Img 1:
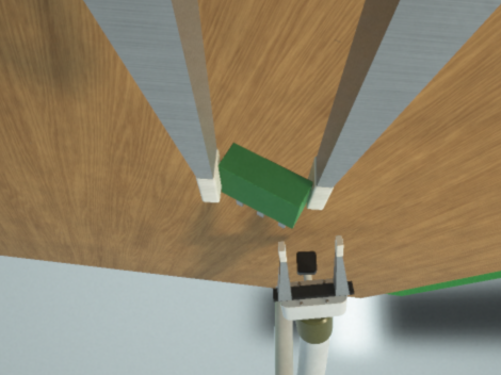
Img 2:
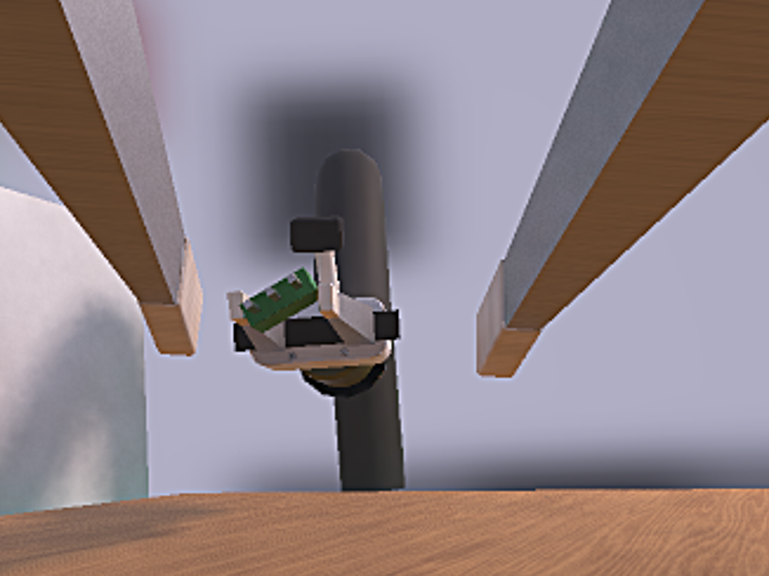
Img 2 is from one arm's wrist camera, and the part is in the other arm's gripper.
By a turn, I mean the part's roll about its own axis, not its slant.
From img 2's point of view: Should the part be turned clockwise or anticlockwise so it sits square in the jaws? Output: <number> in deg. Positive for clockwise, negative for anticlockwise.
25
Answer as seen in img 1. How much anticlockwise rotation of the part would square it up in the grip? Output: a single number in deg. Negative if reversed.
25
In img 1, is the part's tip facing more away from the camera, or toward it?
Away
